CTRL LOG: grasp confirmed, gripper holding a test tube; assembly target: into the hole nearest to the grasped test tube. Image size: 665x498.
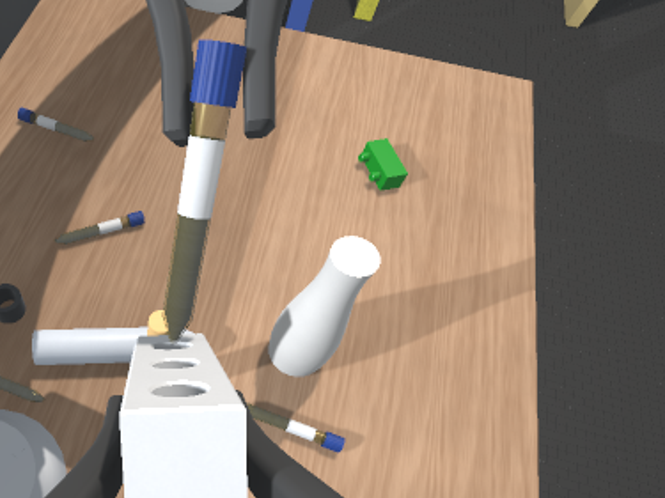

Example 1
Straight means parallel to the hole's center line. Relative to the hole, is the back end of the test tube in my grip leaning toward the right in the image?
Yes

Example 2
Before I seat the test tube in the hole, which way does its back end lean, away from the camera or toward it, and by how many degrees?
Toward the camera, by 15.8 degrees.
